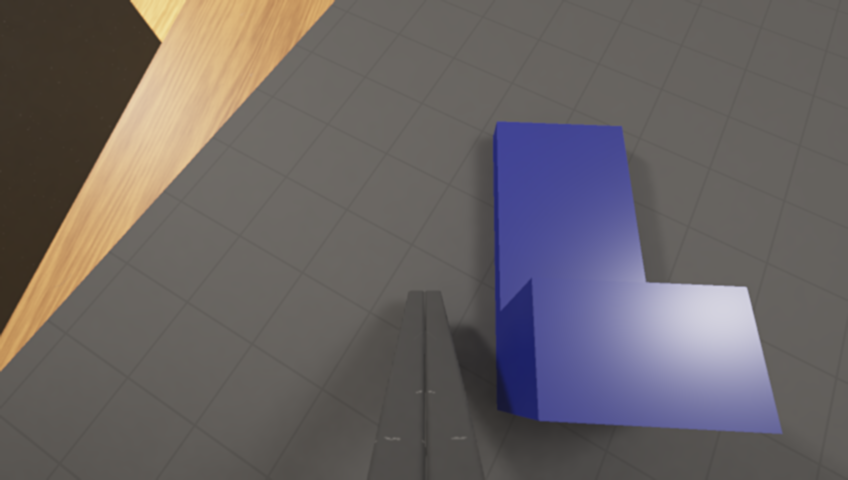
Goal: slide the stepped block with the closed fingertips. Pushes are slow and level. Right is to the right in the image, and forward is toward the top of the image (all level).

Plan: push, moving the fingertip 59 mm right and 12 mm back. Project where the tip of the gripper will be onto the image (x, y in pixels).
(599, 335)

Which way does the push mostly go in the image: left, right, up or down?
right

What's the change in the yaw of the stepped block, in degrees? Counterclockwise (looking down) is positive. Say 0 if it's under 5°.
31
